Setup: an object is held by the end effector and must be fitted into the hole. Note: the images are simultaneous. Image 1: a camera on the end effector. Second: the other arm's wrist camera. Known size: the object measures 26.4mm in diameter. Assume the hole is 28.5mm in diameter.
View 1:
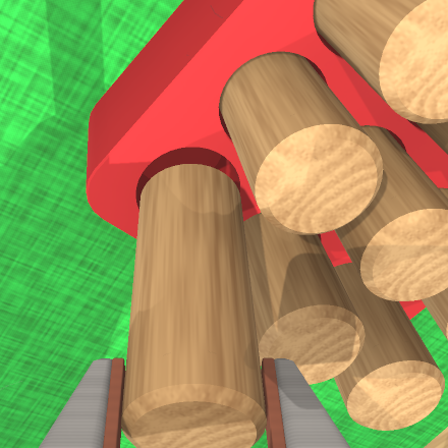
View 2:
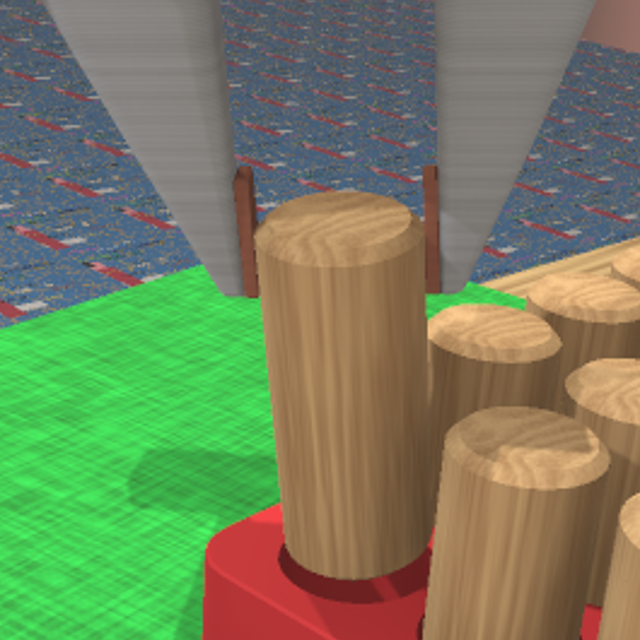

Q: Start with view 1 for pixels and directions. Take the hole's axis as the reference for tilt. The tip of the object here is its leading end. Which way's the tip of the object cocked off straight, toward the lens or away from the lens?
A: Toward
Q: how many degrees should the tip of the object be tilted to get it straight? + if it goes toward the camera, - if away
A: -6°
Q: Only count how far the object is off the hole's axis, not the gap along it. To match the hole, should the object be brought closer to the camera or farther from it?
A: Farther
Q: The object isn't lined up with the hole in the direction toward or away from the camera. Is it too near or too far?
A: Too near
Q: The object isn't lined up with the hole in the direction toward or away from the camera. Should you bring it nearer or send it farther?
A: Farther
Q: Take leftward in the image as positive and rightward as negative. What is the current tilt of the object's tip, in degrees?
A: -8°
